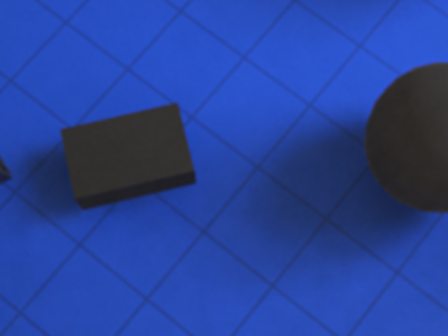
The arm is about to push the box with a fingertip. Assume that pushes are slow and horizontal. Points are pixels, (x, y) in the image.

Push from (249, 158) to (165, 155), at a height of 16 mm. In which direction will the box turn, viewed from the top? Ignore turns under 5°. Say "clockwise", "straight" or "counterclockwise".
straight
